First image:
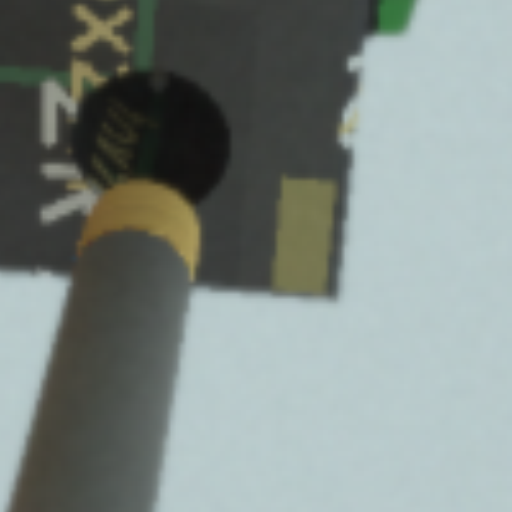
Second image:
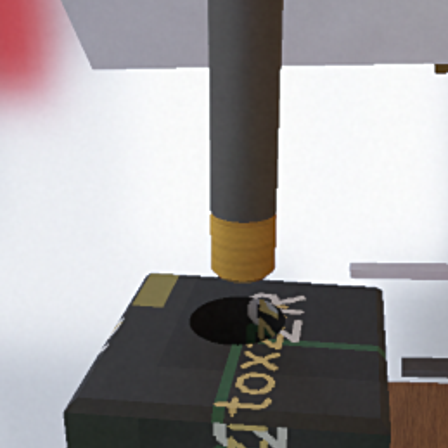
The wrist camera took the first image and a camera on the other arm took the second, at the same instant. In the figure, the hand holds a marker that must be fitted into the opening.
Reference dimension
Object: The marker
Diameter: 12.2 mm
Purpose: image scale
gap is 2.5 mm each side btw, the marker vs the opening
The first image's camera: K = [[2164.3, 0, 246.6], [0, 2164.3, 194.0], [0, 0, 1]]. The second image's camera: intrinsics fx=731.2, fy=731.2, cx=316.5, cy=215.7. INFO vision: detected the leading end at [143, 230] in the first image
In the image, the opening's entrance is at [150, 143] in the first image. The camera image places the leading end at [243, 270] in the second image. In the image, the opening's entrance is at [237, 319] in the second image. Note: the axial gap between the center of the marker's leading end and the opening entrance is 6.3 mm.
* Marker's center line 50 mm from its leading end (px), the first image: [87, 487]
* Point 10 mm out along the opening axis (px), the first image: [142, 182]
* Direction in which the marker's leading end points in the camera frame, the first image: [0.05, -0.42, 0.91]
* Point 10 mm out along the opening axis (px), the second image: [237, 269]
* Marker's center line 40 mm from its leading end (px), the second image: [245, 53]
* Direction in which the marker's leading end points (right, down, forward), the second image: [-0.05, 0.92, 0.38]
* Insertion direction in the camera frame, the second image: [-0.04, 0.93, 0.38]
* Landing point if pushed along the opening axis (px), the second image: [242, 300]
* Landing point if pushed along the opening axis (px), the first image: [148, 204]
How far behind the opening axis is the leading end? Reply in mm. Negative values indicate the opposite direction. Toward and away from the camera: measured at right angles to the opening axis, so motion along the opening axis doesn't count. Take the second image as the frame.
7.2
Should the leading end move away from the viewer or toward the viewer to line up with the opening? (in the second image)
Toward
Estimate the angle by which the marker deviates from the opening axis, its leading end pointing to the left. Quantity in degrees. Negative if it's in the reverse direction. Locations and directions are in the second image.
0
